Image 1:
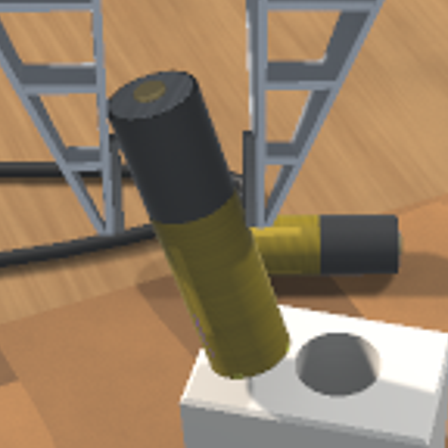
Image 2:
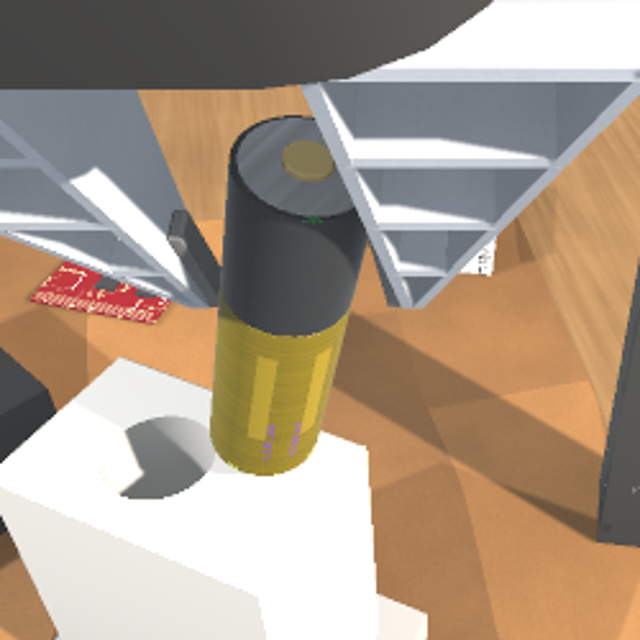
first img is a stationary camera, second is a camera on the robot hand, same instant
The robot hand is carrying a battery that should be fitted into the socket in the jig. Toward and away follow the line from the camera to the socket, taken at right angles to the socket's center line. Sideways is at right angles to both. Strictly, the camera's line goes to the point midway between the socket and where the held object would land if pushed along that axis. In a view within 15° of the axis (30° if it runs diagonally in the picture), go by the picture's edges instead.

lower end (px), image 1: (250, 352)
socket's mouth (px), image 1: (338, 363)
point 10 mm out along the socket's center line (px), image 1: (338, 333)
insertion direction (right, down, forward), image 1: [-0.07, 0.66, 0.75]
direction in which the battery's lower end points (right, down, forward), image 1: [0.20, 0.74, 0.64]
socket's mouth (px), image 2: (159, 456)
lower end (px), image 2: (265, 429)
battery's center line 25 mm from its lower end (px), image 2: (278, 349)
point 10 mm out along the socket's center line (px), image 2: (148, 418)
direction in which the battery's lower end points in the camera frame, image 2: [-0.30, 0.60, 0.75]
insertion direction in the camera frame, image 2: [-0.07, 0.76, 0.65]
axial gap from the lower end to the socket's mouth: 7.7 mm
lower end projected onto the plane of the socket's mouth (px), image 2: (270, 458)
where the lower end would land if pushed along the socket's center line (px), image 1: (252, 375)

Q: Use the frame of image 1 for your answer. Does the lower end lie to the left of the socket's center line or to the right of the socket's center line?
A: left

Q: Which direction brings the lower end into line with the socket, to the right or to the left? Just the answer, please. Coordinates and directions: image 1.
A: right

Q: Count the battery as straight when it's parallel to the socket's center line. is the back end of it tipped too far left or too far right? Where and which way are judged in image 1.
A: left

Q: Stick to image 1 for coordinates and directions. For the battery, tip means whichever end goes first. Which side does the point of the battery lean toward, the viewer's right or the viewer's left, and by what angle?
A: The viewer's right, 14°

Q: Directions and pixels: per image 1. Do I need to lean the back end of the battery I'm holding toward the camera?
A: Yes.

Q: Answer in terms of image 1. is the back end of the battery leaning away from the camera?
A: yes

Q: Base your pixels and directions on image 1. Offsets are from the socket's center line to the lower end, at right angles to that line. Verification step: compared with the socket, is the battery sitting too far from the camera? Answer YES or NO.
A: NO

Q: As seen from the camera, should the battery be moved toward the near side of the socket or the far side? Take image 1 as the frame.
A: far
